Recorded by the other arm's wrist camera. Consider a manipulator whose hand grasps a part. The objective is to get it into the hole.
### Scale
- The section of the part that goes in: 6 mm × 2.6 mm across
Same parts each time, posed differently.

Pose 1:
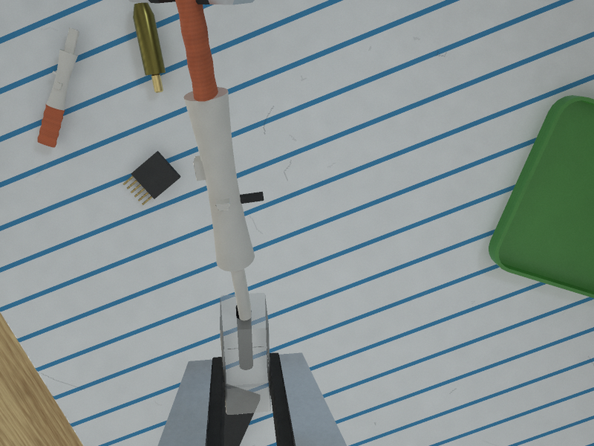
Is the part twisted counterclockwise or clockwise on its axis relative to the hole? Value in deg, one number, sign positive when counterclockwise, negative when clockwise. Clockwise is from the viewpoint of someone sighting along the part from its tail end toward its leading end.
-1.3
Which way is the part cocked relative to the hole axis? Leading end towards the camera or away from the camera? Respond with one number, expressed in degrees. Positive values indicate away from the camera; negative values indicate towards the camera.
0.3
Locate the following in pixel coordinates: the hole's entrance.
x=243, y=310
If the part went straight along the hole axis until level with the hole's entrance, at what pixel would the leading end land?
x=245, y=313

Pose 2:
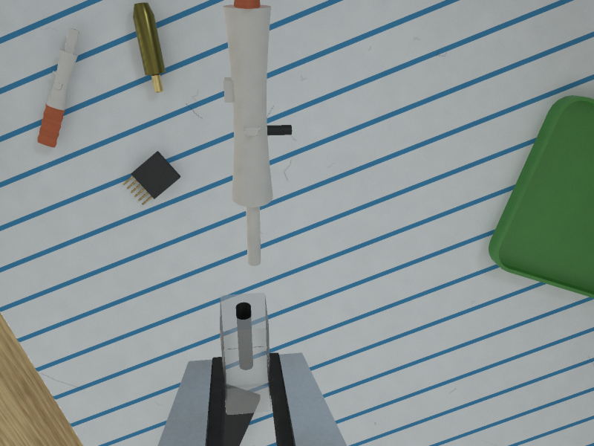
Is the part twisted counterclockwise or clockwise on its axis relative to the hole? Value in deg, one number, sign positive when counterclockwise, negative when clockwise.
0.1
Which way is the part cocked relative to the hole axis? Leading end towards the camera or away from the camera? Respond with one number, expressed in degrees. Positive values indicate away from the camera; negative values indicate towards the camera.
0.0
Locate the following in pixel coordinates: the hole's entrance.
x=243, y=310
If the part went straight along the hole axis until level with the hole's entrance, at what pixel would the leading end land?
x=256, y=318
